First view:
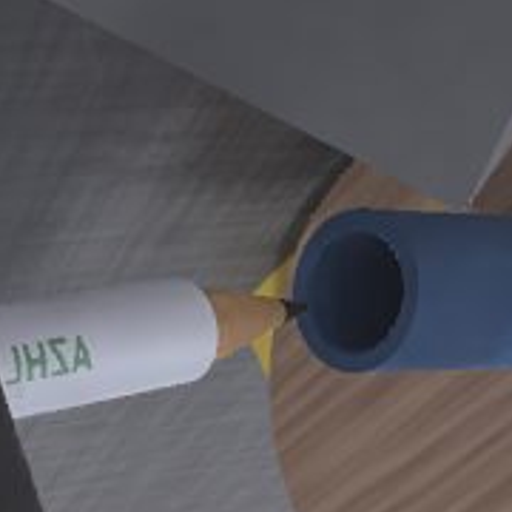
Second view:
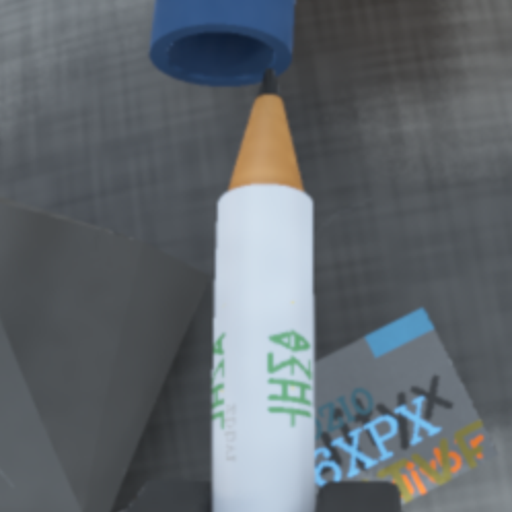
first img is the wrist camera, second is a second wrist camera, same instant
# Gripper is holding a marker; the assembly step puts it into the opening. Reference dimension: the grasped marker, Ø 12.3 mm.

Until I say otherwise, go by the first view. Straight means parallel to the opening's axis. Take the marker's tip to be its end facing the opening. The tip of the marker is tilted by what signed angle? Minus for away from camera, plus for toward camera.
-3°
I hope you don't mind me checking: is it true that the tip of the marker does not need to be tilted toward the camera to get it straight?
No
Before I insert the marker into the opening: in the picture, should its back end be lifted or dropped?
Lifted
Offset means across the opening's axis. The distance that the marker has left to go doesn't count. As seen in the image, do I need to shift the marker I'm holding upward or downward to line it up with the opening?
upward
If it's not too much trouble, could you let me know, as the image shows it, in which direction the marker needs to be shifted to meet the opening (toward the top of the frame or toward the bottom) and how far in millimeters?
Toward the top of the frame, 2.0 mm
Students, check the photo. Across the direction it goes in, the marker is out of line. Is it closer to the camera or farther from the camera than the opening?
Farther
